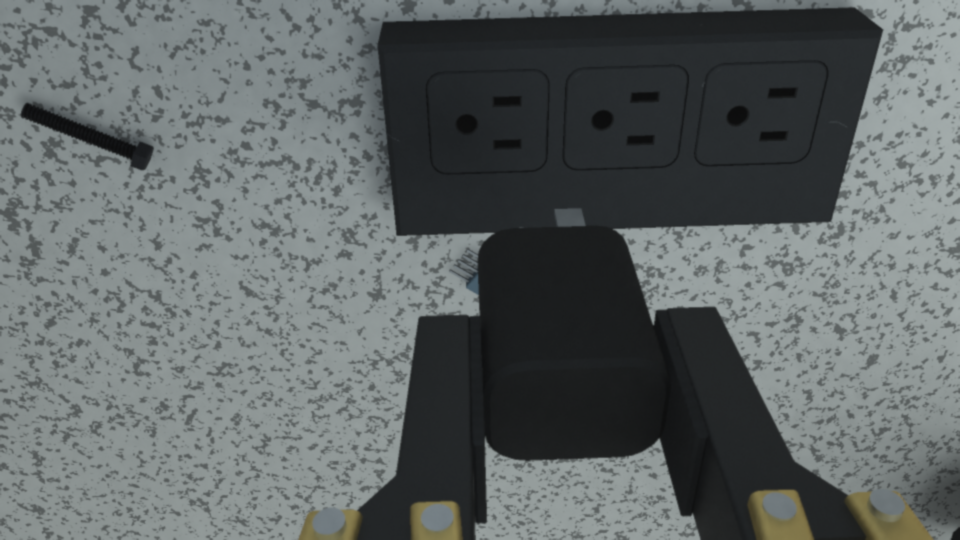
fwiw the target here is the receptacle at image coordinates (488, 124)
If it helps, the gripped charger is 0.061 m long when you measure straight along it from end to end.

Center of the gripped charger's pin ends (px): (545, 233)
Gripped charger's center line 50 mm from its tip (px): (569, 375)
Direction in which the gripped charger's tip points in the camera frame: [-0.03, -0.58, 0.82]
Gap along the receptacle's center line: 38.1 mm
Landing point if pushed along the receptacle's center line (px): (533, 160)
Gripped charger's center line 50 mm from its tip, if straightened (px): (568, 375)
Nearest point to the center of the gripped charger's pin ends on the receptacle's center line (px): (493, 194)
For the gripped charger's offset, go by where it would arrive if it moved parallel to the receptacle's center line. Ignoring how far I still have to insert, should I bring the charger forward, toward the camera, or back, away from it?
I should bring it forward.
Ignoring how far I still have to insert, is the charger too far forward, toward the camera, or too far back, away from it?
It's too far back.
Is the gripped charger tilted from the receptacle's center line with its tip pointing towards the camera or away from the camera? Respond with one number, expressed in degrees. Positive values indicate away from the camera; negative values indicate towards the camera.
0
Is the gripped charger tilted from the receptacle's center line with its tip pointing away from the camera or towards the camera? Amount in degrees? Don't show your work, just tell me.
0°
